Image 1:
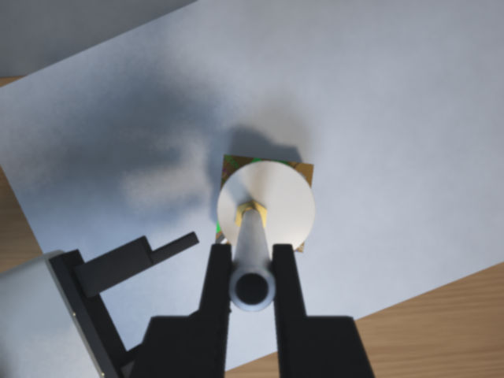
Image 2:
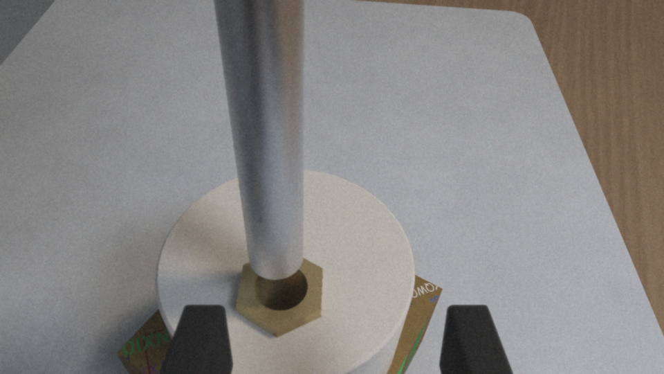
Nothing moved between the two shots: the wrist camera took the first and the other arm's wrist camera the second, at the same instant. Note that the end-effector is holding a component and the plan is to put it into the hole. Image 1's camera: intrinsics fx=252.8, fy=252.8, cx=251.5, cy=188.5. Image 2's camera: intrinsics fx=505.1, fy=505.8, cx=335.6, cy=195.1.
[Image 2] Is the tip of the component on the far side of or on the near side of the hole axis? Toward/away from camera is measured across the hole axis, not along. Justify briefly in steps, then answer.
Tip at (276, 256), hole at (280, 286)
Gap along the axis ≈ 13.2 mm
Pushed straight in, it lands at (278, 283)
Its miss has a component of 3.5 px to the far side
Scale that way ≈ 3.04 px/mm
Offset = 3.5 / 3.04 = 1.2 mm
Answer: far side

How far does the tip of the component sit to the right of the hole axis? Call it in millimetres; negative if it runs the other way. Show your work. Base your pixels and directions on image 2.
Tip at (276, 256), hole at (280, 286)
Gap along the axis ≈ 13.2 mm
Pushed straight in, it lands at (278, 283)
Its miss has a component of 2.7 px left
Scale that way ≈ 3.55 px/mm
Offset = 2.7 / 3.55 = 0.8 mm
Answer: -0.8
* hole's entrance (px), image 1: (251, 217)
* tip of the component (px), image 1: (252, 218)
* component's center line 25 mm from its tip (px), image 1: (252, 226)
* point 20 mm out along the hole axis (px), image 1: (251, 222)
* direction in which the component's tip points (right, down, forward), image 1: [0.00, -0.07, 1.00]
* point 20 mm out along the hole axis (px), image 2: (278, 244)
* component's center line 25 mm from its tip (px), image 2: (272, 193)
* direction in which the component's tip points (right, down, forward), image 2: [-0.05, 0.66, 0.75]
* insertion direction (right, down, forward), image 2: [-0.05, 0.66, 0.75]
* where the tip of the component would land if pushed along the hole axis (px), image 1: (252, 215)
